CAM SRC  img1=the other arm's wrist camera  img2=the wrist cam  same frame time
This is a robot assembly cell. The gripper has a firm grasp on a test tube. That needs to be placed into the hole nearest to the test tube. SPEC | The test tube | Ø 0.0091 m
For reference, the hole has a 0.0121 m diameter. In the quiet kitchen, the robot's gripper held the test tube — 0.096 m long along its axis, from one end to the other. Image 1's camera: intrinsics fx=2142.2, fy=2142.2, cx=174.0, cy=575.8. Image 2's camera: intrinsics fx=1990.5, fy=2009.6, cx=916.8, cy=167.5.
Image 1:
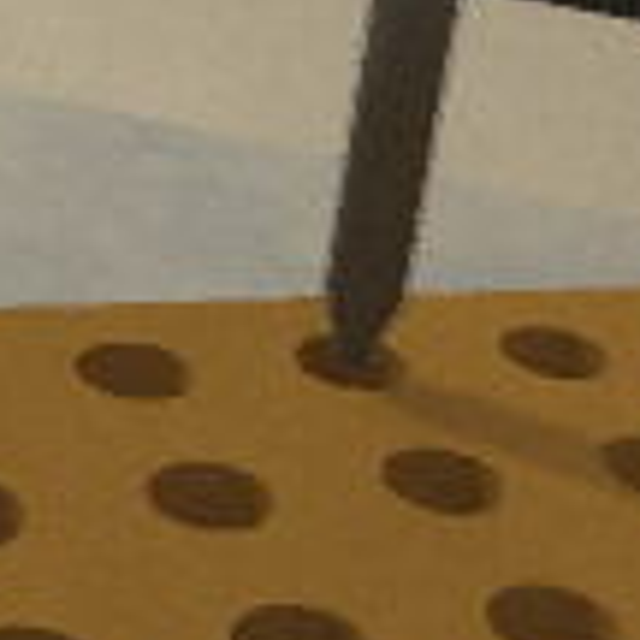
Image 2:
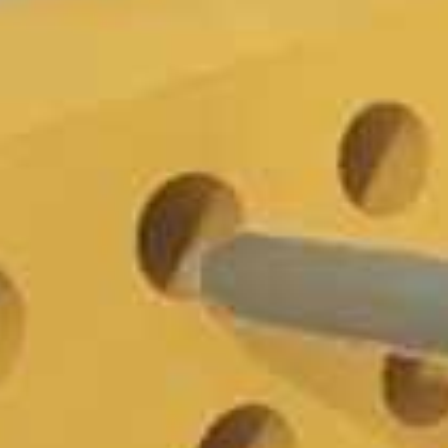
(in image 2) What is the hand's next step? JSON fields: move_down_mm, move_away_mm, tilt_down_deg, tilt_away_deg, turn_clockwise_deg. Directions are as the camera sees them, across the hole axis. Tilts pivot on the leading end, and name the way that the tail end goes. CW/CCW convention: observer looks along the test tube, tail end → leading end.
{"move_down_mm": -2.8, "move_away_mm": -0.1, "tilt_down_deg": 1, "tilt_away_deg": 1, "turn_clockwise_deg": 0}
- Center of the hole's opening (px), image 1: (352, 361)
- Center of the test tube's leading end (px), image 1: (350, 372)
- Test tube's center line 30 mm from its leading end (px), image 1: (399, 90)
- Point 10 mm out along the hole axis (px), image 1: (369, 274)
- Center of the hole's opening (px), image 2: (193, 236)
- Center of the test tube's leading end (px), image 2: (189, 266)
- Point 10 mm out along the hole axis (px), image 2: (260, 247)
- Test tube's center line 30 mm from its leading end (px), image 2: (401, 299)
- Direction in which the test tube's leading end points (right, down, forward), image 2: [-0.81, -0.07, 0.58]
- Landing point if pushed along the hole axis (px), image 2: (188, 265)
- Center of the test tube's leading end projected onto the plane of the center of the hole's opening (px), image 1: (350, 373)
